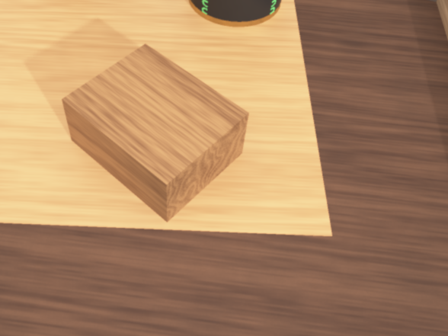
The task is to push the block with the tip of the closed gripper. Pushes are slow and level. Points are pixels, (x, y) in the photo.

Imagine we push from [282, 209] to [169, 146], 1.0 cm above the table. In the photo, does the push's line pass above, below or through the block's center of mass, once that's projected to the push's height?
Through it

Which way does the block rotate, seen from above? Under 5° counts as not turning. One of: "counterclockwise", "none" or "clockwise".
none
